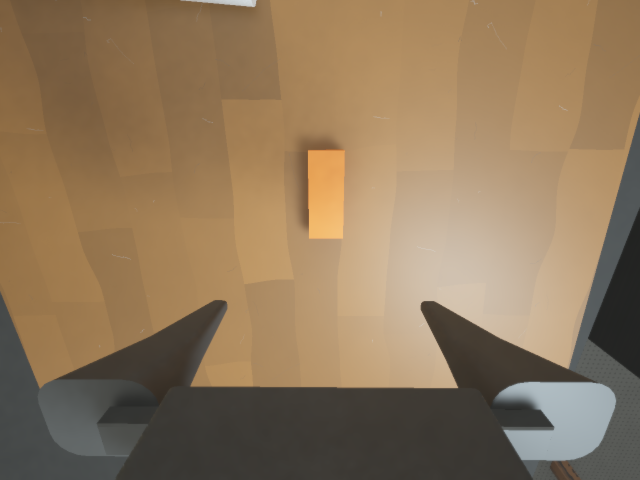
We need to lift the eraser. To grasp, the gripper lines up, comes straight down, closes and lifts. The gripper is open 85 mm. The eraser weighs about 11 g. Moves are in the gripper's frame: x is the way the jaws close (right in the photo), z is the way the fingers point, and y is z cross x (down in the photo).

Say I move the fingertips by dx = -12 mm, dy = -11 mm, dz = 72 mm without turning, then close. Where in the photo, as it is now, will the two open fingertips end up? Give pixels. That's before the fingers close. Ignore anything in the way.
(239, 233) and (370, 233)

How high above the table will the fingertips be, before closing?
5 mm

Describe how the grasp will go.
It slips out as the fingers close.
